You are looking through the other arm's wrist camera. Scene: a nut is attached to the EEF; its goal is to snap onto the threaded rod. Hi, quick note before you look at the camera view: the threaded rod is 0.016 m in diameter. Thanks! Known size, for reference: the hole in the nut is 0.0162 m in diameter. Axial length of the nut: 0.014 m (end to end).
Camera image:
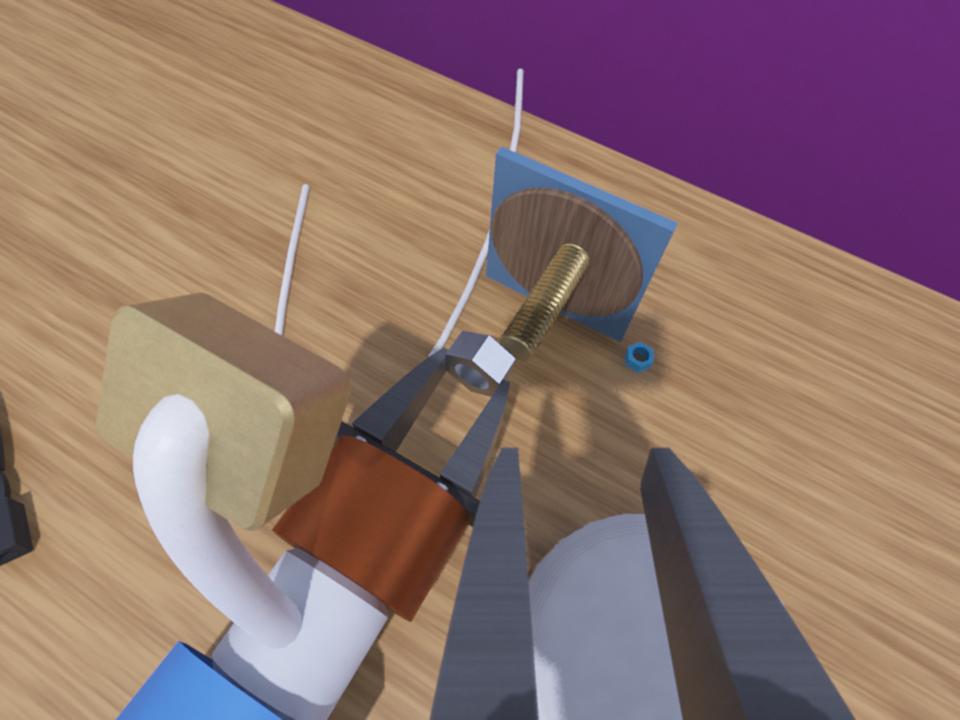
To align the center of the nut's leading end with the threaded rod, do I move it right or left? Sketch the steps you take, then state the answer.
Leading end at (488, 352), threaded rod at (514, 349)
Gap along the axis ≈ 4.1 mm
Pushed straight on, it lands at (492, 345)
Its miss has a component of 20.8 px left
Scale that way ≈ 2.35 px/mm
Offset = 20.8 / 2.35 = 8.9 mm
=> Right
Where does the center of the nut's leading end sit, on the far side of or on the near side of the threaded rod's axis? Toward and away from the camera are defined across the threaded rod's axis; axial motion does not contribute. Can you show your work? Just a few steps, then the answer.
Leading end at (488, 352), threaded rod at (514, 349)
Gap along the axis ≈ 4.1 mm
Pushed straight on, it lands at (492, 345)
Its miss has a component of 8.8 px to the far side
Scale that way ≈ 1.12 px/mm
Offset = 8.8 / 1.12 = 7.9 mm
=> Far side
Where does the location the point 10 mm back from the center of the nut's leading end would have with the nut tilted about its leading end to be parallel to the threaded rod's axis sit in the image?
(476, 370)
